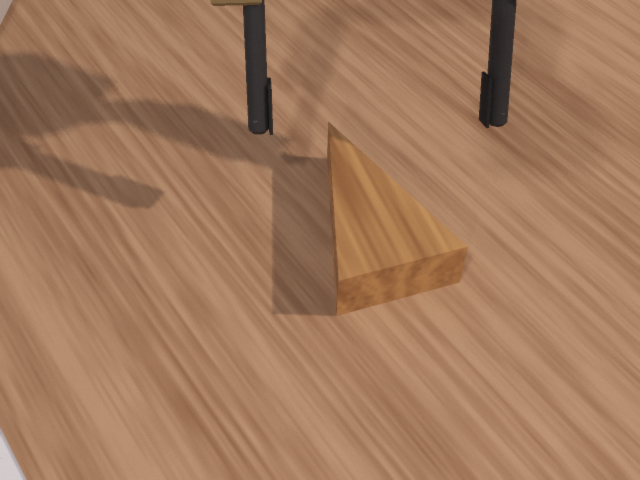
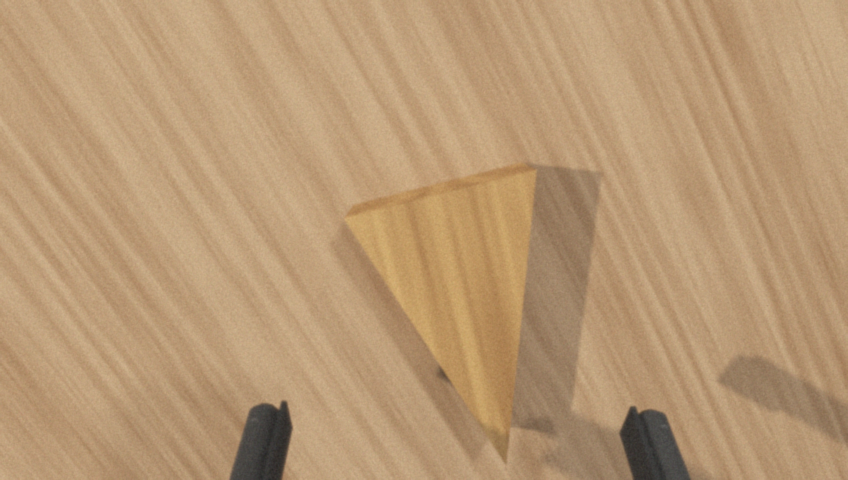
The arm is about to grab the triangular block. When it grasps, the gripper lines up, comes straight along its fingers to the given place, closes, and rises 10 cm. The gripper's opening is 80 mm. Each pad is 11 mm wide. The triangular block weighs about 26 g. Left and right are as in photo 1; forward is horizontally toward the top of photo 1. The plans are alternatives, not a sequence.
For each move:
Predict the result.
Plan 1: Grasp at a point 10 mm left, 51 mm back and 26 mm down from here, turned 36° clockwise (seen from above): It slips out of the fingers as they lift.
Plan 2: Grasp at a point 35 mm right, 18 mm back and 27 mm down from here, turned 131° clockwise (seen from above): A finger hits the triangular block on the way in.
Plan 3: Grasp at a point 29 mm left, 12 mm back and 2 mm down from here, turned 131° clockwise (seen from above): The fingers miss it, and close on air.
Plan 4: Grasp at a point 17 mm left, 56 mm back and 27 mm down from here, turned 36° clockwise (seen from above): It slips out of the fingers as they lift.
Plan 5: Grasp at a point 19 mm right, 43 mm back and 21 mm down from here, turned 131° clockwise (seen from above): It slips out of the fingers as they lift.
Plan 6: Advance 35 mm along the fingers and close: It's held firmly, and lifts cleanly.
